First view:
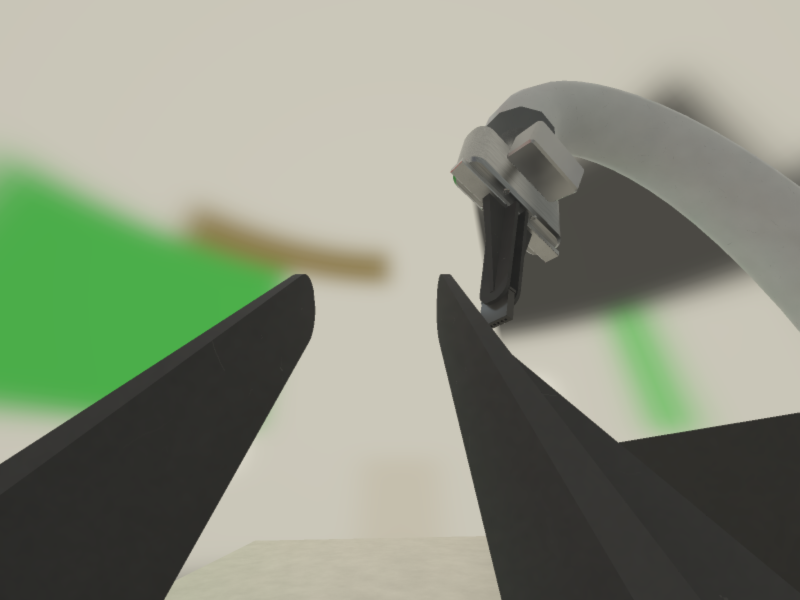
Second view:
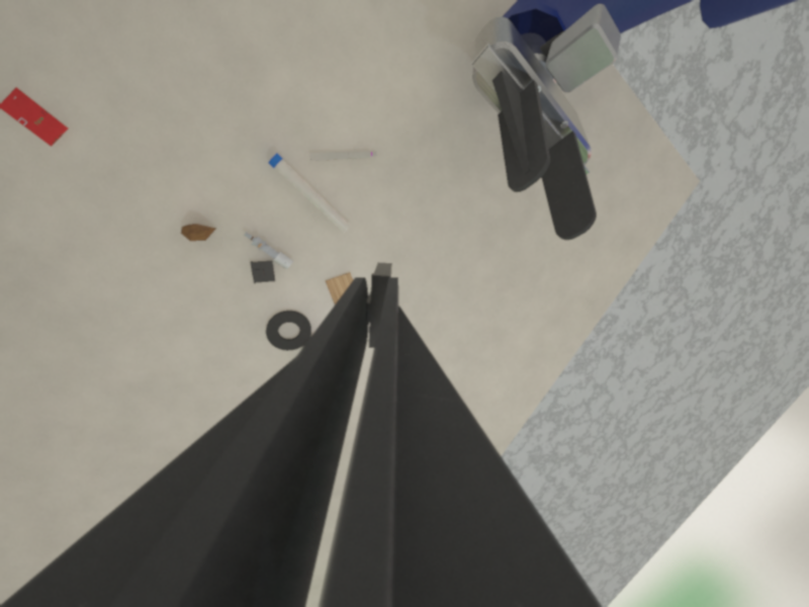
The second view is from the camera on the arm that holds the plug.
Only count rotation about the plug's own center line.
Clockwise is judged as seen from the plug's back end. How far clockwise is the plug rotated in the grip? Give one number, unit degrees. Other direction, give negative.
4

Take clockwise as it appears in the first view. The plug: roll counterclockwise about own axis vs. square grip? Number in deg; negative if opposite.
4

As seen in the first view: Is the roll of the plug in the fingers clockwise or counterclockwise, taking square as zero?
counterclockwise

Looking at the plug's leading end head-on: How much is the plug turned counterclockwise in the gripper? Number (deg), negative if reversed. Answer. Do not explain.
4
